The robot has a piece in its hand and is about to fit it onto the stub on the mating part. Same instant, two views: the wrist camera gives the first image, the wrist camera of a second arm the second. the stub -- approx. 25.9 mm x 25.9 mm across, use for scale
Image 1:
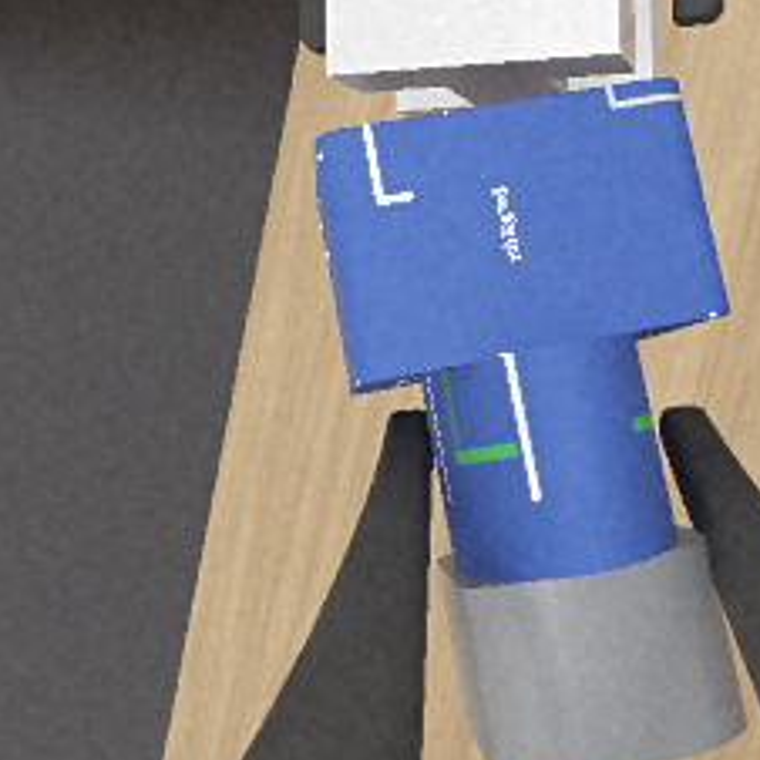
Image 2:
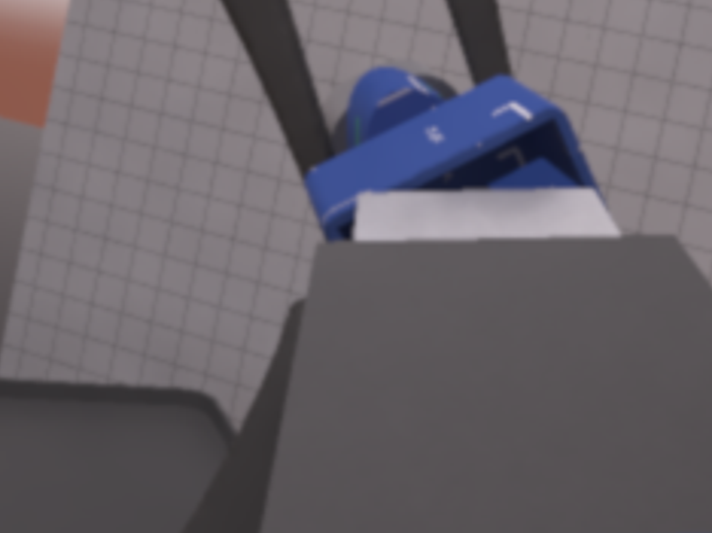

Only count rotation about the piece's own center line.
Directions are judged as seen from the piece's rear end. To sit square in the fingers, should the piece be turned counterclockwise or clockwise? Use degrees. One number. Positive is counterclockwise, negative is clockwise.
6

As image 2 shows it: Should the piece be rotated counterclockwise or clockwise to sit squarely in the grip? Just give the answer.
Clockwise

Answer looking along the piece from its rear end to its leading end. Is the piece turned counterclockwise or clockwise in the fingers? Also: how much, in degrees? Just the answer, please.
6 degrees clockwise

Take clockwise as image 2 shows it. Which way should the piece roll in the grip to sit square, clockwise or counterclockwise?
Clockwise

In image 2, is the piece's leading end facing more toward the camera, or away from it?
Toward
